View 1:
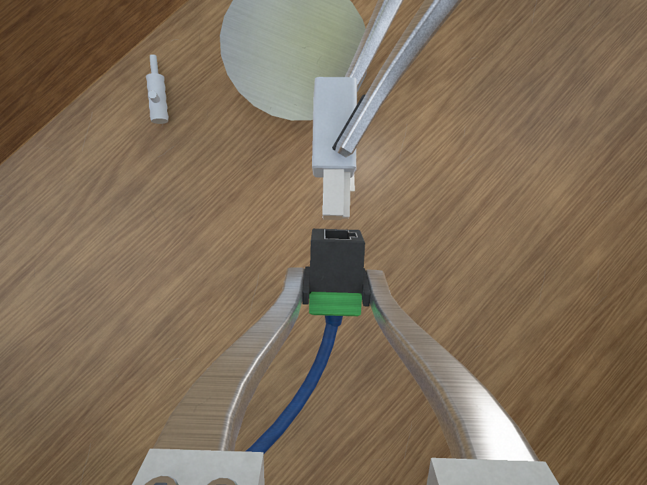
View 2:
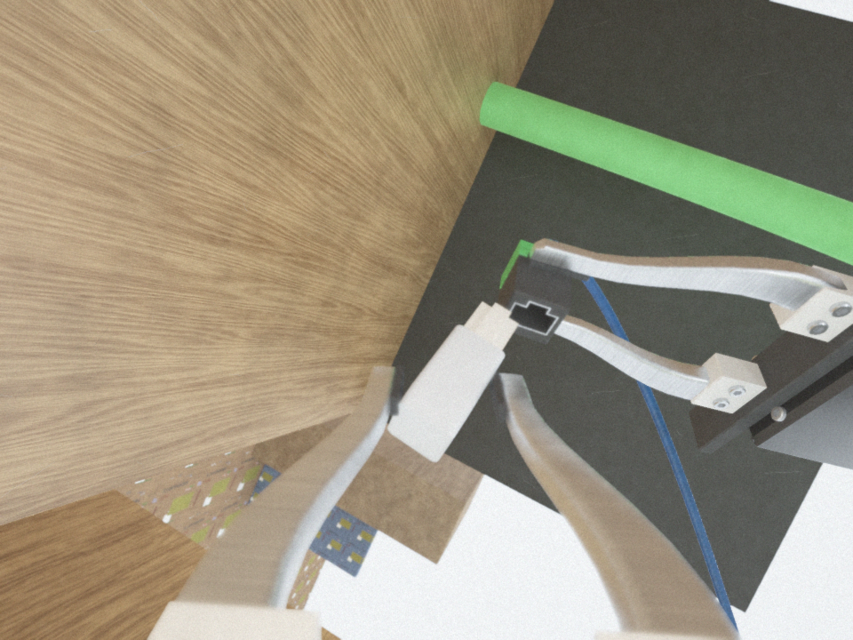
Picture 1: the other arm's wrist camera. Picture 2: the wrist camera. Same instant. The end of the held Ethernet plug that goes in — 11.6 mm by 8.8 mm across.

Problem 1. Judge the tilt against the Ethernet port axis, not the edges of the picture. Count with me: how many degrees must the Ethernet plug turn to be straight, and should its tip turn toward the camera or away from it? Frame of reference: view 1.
18.0 degrees, away from the camera.

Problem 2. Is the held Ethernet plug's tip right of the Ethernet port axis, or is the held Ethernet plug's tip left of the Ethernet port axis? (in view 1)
Left

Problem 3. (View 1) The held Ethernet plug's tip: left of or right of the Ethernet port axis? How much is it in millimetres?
Left, 1.6 mm

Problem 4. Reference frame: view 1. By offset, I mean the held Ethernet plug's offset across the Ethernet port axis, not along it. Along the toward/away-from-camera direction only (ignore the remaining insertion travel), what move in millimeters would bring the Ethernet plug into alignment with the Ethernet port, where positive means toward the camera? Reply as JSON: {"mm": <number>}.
{"mm": 9.5}

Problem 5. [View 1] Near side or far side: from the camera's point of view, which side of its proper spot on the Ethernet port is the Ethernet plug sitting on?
Far side

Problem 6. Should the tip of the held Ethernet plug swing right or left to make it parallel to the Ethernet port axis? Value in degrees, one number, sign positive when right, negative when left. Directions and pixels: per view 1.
-1.1
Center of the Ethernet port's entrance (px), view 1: [337, 234]
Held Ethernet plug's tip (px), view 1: [332, 217]
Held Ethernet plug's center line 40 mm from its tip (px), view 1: [334, 99]
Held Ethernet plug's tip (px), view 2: [496, 319]
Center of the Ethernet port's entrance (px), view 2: [531, 319]
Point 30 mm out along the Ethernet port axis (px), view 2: [523, 405]
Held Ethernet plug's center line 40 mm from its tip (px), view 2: [427, 419]
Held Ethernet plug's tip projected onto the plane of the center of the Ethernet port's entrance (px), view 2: [497, 311]
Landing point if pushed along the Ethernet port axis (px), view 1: [332, 227]

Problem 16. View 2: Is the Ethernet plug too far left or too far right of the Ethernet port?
left

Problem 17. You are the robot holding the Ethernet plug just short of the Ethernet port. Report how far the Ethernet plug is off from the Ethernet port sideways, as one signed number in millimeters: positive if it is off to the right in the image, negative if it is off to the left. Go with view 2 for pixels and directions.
-9.5 mm
